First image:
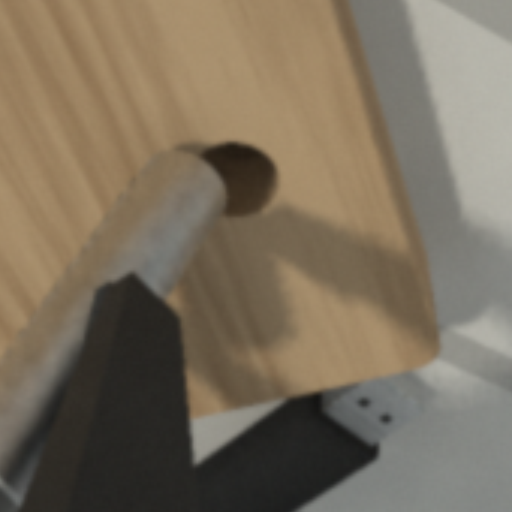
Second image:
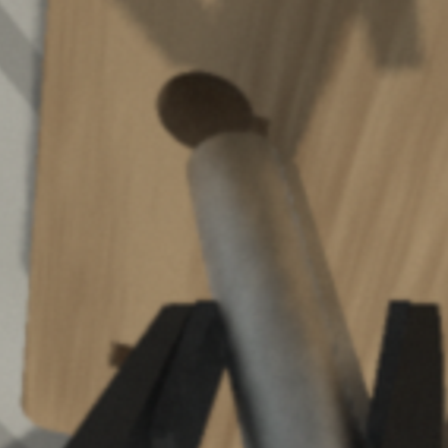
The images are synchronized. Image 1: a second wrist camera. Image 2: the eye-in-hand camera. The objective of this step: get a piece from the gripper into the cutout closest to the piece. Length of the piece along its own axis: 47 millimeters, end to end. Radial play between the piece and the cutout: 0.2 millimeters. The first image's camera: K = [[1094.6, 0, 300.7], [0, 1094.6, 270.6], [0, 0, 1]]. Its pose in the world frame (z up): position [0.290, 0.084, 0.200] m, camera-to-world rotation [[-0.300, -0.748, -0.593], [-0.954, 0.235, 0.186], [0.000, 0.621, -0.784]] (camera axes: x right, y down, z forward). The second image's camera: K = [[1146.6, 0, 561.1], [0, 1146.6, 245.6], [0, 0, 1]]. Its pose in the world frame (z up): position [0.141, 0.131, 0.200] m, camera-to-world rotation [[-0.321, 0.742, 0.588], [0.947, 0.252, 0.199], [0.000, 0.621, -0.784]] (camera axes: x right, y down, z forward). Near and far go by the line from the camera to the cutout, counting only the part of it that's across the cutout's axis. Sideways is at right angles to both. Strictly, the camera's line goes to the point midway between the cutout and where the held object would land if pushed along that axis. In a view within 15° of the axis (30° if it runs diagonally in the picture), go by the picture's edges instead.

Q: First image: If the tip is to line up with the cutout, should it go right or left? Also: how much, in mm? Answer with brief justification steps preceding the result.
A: Tip at (187, 183), cutout at (234, 180)
Gap along the axis ≈ 3.7 mm
Pushed straight in, it lands at (189, 166)
Its miss has a component of 46.0 px left
Scale that way ≈ 8.17 px/mm
Offset = 46.0 / 8.17 = 5.6 mm
=> right, 5.6 mm
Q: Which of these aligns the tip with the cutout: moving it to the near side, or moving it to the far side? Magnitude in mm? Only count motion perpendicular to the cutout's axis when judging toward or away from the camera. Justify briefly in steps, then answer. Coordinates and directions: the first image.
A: The first image: tip at (187, 183), cutout at (234, 180)
The second image: tip at (233, 166), cutout at (205, 113)
Let g be the gap along the axis, d the offset away from the first image's camera, and s the offset to the right in the first image
s ≈ -5.6 mm
In the first image it looks 0.9 mm out along the axis: 0.56 g + 0.83 d + 0.03 s = 0.9
In the second image it looks 4.3 mm out along the axis: 0.58 g - 0.79 d - 0.2 s = 4.3
Solving: g = 3.8 mm, d = -1.3 mm
=> far side, 1.3 mm
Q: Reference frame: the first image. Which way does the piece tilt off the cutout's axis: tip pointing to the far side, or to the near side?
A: near side
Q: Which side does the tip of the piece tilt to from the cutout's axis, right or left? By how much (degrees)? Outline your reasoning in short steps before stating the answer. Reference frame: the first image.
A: Tip at (187, 183)
30 mm back along its center line: (64, 364)
If it were straight, that would be at (162, 354)
The difference has a component of 99.4 px left
At about 10.12 px/mm, that's 99.4 / 10.12 = 9.8 mm
Its tail end leans asin(9.8 / 30) = 19° that way, so its tip points right
=> right, 19 degrees
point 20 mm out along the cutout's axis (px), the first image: (225, 282)
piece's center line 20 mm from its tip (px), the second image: (263, 286)
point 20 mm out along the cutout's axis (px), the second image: (157, 218)
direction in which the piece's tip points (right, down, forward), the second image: [-0.35, -0.67, 0.66]
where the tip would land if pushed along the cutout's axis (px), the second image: (240, 148)
